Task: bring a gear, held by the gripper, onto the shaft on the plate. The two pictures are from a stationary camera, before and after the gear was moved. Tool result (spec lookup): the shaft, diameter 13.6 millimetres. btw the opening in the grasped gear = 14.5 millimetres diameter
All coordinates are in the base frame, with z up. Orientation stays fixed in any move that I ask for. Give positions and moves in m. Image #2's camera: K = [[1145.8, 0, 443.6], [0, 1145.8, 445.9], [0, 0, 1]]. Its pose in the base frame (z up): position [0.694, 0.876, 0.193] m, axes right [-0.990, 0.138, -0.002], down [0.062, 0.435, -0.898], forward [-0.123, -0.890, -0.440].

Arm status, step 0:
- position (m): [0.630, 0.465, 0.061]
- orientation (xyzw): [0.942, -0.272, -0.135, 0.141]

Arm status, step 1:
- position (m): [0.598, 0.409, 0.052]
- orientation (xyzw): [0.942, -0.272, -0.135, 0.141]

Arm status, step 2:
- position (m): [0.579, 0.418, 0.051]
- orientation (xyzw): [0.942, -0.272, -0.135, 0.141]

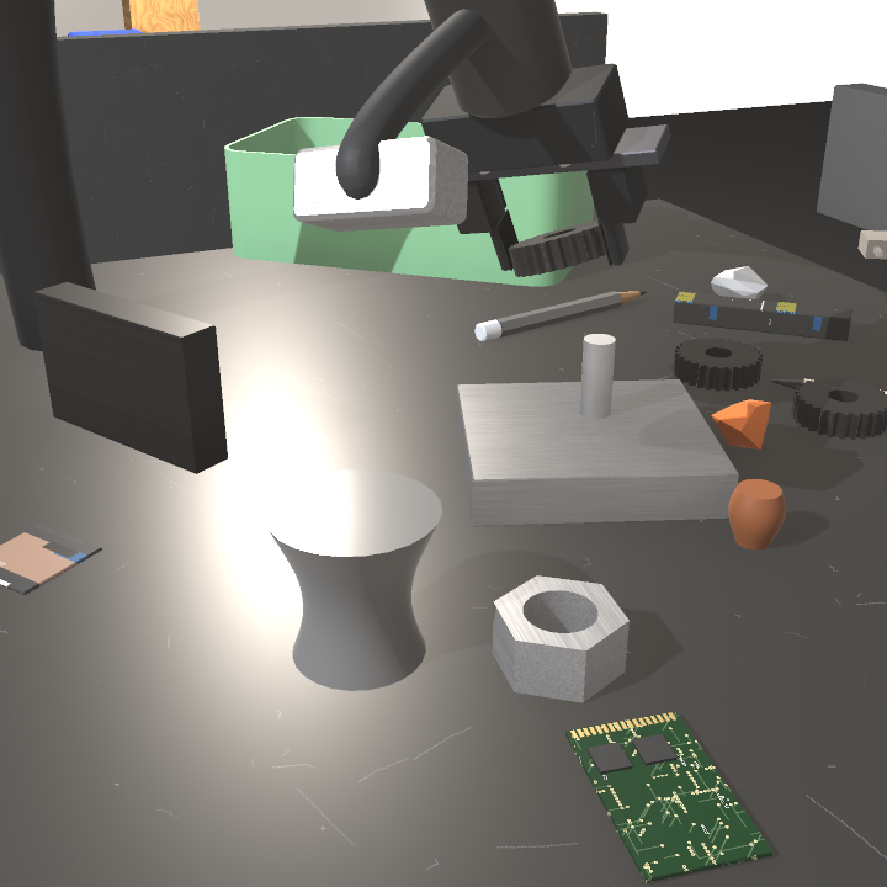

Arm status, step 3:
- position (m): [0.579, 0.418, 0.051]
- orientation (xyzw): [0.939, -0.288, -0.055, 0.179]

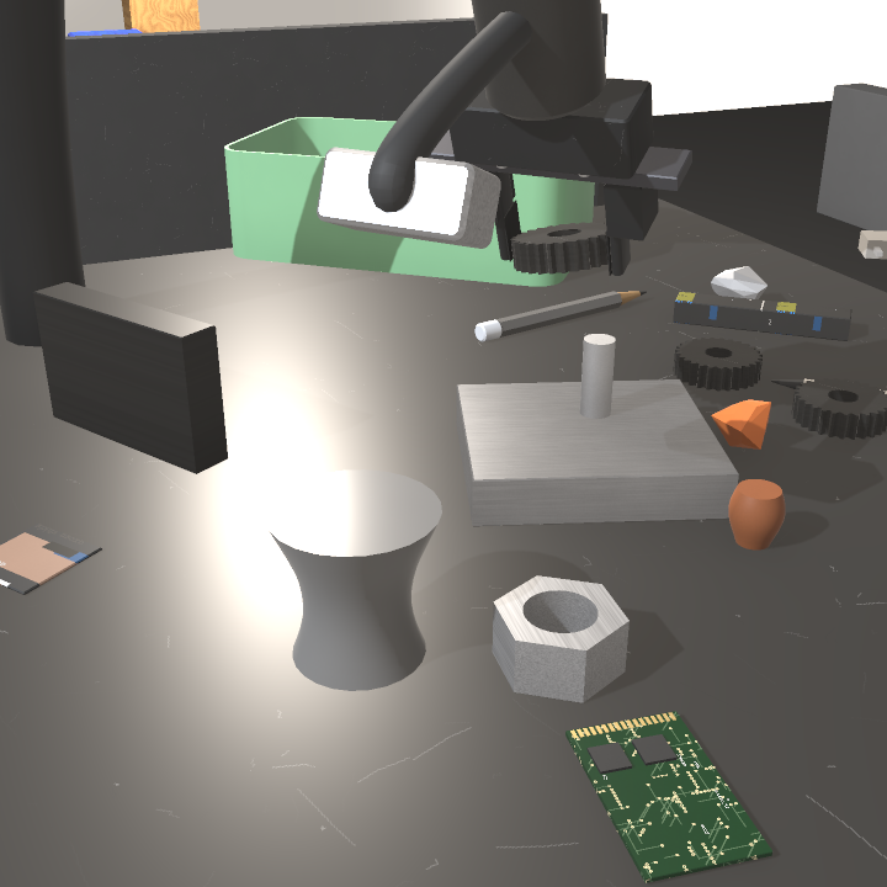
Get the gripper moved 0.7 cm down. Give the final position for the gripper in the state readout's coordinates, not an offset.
[0.579, 0.418, 0.044]
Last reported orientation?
[0.939, -0.288, -0.055, 0.179]
